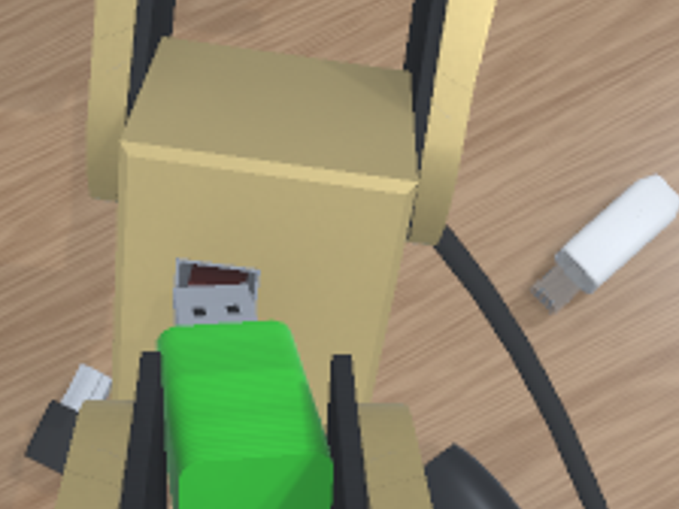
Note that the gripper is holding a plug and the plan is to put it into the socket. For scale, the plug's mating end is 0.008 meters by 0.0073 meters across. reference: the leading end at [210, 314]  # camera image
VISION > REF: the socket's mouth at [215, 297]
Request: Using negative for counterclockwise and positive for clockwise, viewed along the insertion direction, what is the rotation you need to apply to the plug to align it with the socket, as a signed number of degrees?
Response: +5°
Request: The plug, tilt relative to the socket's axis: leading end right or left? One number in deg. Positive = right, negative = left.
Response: -12
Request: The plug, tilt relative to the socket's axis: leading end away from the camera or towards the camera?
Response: away
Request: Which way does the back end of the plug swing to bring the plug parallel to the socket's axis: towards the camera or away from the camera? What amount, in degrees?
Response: away, 4°
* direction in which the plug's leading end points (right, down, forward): [-0.15, -0.61, 0.78]
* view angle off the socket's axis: 31°
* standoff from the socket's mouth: 0.004 m
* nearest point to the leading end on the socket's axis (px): [211, 315]
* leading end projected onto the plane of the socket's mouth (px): [214, 296]
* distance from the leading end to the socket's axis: 0.000 m
